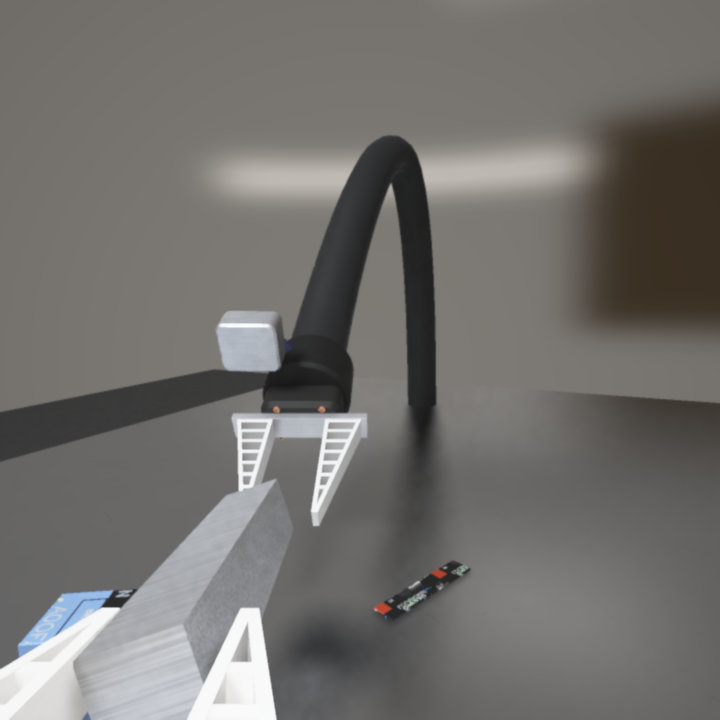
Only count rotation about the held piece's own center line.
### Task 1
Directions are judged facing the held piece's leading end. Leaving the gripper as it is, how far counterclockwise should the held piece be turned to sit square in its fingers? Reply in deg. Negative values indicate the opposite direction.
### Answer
19.2
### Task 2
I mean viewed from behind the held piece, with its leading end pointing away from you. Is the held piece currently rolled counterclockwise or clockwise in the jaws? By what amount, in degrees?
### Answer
Counterclockwise, 19.2 degrees
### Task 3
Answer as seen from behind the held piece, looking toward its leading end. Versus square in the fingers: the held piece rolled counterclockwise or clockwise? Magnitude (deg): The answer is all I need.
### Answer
Counterclockwise, 19.2 degrees
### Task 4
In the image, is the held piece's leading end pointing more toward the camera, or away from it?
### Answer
Away
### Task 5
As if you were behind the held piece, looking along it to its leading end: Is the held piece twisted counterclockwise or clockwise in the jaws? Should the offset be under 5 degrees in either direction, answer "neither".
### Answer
Counterclockwise
